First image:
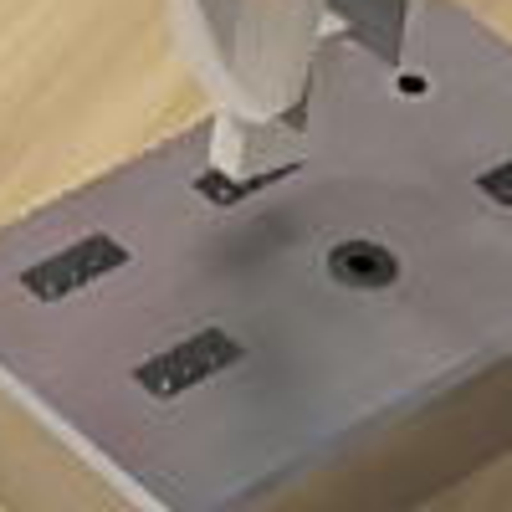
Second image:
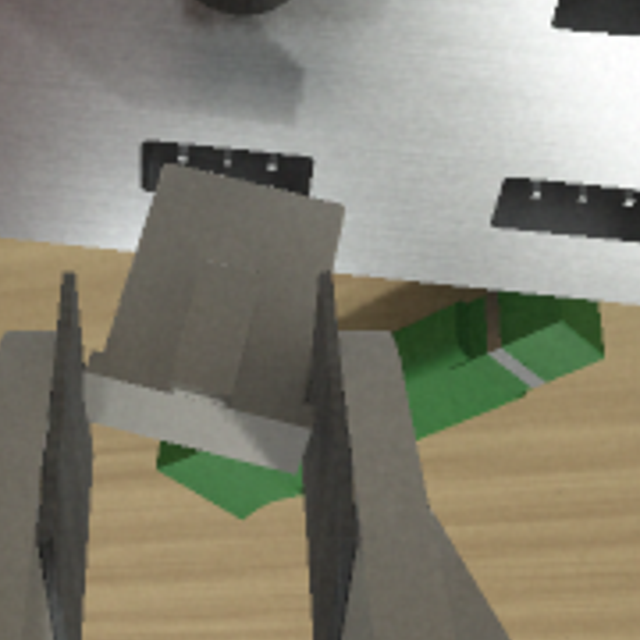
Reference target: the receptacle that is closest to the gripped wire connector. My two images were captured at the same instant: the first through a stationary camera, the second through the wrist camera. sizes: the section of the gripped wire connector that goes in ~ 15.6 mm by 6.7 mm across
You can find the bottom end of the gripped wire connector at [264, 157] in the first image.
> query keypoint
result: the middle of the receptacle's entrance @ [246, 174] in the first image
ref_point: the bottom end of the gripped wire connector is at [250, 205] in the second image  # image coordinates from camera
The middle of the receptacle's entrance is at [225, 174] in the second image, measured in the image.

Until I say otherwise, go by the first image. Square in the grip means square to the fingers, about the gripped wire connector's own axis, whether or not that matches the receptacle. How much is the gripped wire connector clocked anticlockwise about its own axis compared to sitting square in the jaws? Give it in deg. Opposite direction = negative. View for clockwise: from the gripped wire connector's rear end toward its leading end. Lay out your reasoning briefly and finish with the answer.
Across its leading end, its midline runs from [221, 172] to [307, 142]
Square in the fingers, that would run from [225, 175] to [303, 139]
So it's rolled about 6° clockwise
=> -6
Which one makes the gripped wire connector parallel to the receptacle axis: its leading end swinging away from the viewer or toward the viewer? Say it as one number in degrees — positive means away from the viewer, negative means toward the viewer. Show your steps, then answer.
If it were straight, the gripped wire connector would be seen about 49° from end-on
It's seen about 56° from end-on
Its rear end leans 56 - 49 = 7° away from the viewer, so its leading end points toward the viewer
=> +7
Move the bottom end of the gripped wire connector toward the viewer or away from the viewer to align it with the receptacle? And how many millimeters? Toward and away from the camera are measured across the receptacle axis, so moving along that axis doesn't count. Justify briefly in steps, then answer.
The first image: leading end at [264, 157], receptacle at [246, 174]
The second image: leading end at [250, 205], receptacle at [225, 174]
Let g be the gap along the axis, d the offset away from the first image's camera, and s the offset to the right in the first image
s ≈ 2.2 mm
In the first image it looks 2.7 mm out along the axis: 0.75 g + 0.66 d = 2.7
In the second image it looks 2.4 mm across the axis (right is positive): -0.71 d - 0.7 s = 2.4
Solving: g = 8.5 mm, d = -5.5 mm
=> 5.5 mm away
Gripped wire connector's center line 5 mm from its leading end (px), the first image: [269, 128]
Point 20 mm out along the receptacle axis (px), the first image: [261, 68]
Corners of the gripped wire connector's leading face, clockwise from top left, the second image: [164, 158], [347, 203], [332, 251], [158, 208]
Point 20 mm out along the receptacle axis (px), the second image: [202, 349]
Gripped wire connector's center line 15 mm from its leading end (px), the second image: [212, 350]
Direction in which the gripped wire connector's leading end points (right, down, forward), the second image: [0.23, -0.76, 0.60]
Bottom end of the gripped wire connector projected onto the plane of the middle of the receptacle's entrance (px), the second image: [258, 136]
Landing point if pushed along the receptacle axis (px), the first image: [258, 201]
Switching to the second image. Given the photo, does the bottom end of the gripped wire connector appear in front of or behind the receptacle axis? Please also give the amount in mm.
5.4 mm in front
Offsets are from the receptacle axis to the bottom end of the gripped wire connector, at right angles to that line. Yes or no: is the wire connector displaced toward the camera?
Yes
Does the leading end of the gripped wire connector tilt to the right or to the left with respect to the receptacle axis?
Right
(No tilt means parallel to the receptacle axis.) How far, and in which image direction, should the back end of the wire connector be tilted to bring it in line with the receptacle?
6° to the right
